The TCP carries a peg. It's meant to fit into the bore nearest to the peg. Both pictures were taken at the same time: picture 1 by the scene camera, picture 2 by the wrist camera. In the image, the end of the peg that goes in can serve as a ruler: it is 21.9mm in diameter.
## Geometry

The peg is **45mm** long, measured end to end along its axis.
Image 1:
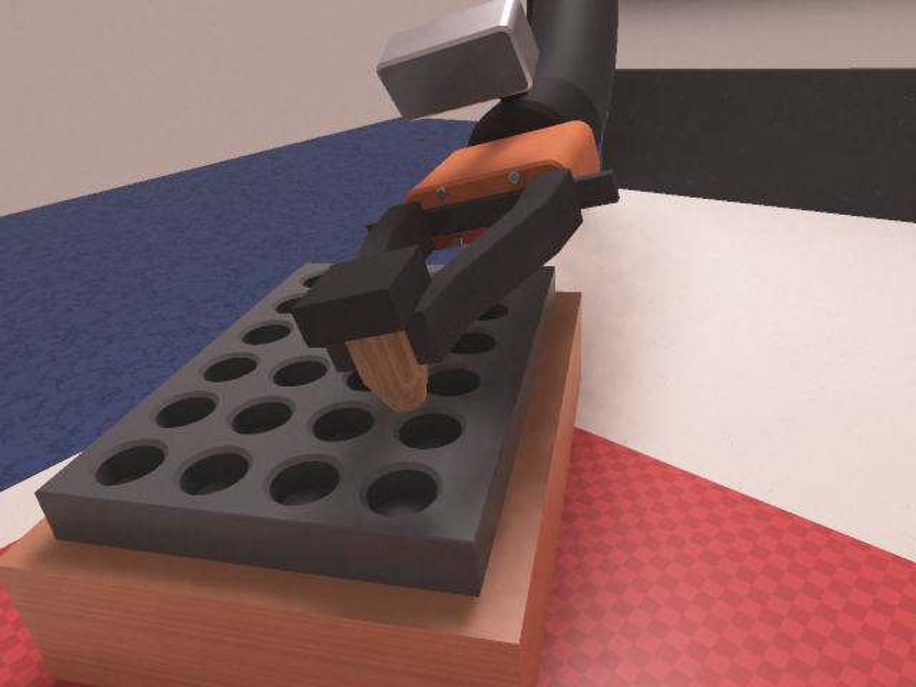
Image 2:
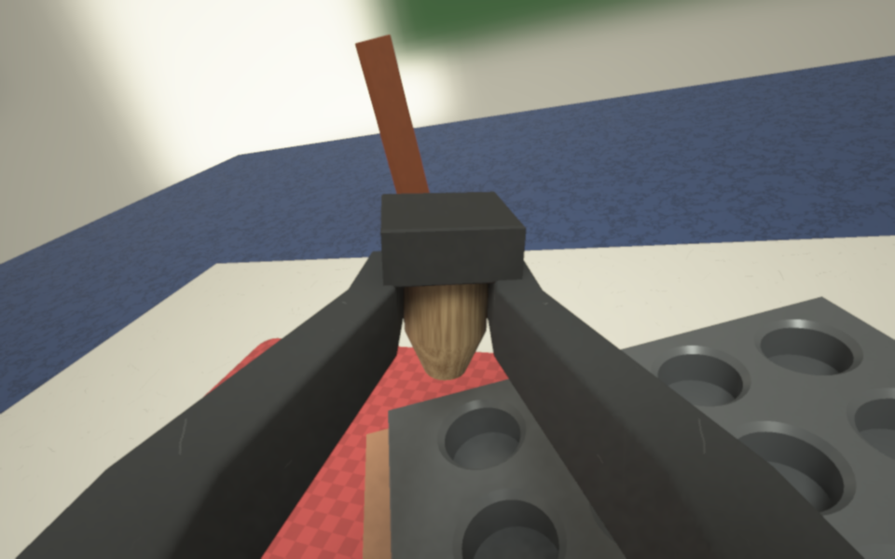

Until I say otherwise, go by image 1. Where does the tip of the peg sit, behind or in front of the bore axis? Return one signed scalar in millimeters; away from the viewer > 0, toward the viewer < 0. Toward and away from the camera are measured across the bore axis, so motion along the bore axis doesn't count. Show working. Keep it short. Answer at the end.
Image 1: tip at (409, 401), bore at (401, 487)
Image 2: tip at (445, 367), bore at (481, 431)
Let g be the gap along the axis, d the offset away from image 1's camera, and s the offset to the right in image 1
s ≈ 6.6 mm
In image 1 it looks 26.6 mm out along the axis: 0.78 g + 0.63 d - 0.01 s = 26.6
In image 2 it looks 18.7 mm out along the axis: 0.69 g - 0.67 d - 0.27 s = 18.7
Solving: g = 32.1 mm, d = 2.5 mm
Answer: 2.5

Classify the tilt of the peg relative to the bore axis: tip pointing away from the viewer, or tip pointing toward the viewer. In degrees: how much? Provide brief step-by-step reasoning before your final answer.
If it were straight, the peg would be seen about 58° from end-on
It's seen about 61° from end-on
Its back end leans 61 - 58 = 3° away from the viewer, so its tip points toward the viewer
Answer: Toward, 3°

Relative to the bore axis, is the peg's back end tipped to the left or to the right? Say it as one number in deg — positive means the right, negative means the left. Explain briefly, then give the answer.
Tip at (409, 401)
30 mm back along its center line: (375, 321)
If it were straight, that would be at (398, 317)
The difference has a component of 23.0 px to the left
At about 3.33 px/mm, that's 23.0 / 3.33 = 6.9 mm
Its back end leans asin(6.9 / 30) = 13° that way, so its tip points to the right
Answer: -13

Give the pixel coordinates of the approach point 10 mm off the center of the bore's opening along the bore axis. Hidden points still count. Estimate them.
(397, 464)

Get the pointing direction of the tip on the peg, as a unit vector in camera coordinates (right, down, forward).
[0.31, 0.84, 0.44]

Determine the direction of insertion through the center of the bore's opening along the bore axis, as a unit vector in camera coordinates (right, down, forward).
[0.08, 0.88, 0.46]

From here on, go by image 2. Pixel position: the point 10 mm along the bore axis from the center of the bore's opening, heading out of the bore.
(475, 408)

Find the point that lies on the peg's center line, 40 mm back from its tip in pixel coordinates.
(446, 230)

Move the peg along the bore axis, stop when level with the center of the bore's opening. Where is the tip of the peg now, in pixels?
(467, 447)

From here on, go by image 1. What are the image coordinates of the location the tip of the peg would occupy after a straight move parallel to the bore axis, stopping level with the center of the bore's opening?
(419, 479)

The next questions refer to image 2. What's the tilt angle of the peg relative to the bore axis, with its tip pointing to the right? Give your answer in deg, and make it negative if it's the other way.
-13

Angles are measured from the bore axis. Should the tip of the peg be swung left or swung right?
It should be swung right.
